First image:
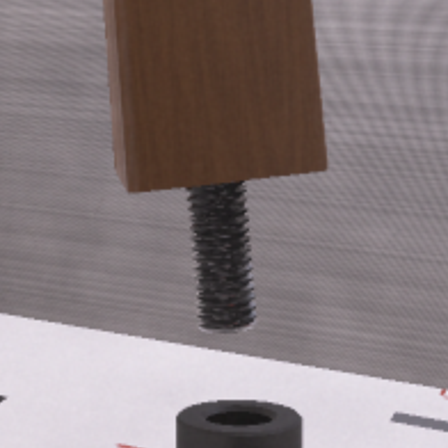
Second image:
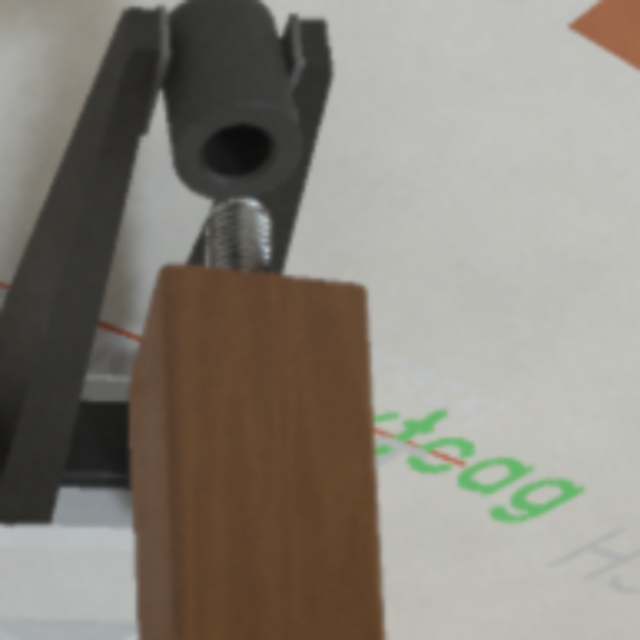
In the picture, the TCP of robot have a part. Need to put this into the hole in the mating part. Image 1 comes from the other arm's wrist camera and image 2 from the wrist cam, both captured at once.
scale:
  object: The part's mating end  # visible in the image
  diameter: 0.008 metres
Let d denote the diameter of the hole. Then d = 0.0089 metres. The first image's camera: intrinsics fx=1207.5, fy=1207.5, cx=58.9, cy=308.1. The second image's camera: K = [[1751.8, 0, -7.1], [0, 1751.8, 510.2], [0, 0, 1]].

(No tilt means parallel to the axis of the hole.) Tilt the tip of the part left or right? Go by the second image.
Left

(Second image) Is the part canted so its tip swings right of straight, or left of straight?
Right

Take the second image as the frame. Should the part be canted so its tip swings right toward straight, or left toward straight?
Left

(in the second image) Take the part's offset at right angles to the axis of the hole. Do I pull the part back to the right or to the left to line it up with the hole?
right
